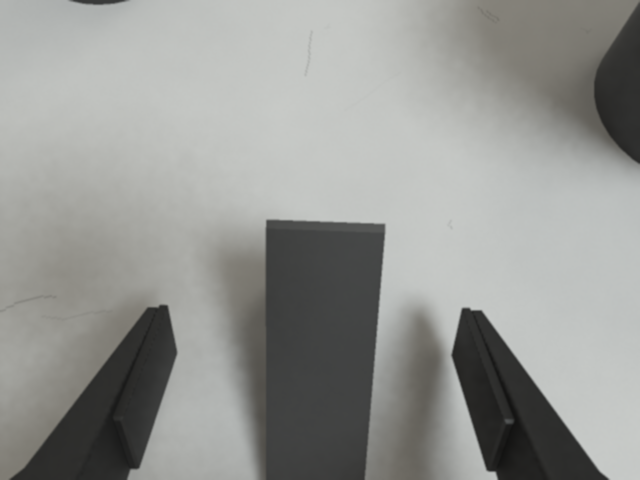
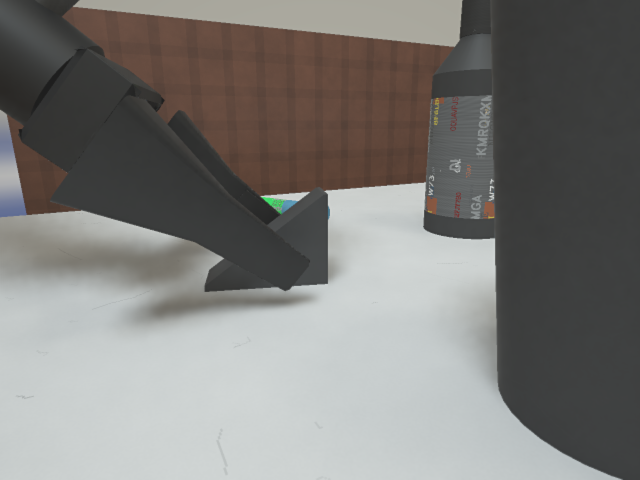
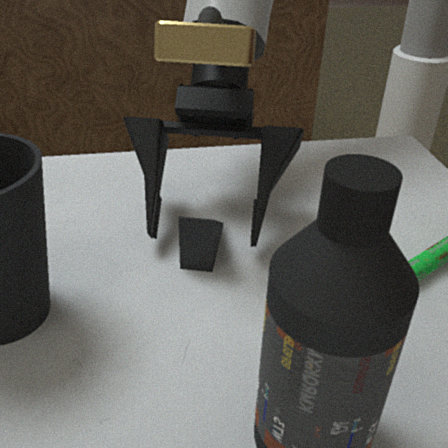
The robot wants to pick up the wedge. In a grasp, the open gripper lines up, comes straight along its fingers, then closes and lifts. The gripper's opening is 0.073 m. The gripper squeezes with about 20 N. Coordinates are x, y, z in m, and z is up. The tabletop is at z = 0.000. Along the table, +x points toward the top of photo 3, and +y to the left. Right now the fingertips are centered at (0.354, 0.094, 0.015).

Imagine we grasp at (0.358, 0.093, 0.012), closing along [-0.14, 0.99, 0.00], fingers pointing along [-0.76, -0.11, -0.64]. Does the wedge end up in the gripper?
Yes
